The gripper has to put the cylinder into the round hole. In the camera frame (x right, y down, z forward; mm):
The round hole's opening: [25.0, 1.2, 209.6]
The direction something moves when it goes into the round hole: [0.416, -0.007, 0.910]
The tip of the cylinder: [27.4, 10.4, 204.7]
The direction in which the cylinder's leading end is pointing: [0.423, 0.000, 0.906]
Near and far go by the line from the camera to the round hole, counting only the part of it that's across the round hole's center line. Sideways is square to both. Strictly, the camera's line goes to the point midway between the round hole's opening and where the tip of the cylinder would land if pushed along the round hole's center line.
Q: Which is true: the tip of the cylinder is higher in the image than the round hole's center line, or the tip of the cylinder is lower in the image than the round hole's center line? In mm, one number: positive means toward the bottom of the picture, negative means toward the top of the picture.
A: 9.6
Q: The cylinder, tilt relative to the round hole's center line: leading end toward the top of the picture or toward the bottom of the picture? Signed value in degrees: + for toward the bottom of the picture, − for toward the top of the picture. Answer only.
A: 0
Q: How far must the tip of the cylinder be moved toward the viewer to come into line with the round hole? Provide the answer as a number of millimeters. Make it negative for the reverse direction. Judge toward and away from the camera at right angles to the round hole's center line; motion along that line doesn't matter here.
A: -3.1
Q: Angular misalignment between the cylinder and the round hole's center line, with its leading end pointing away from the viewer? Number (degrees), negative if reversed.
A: 0
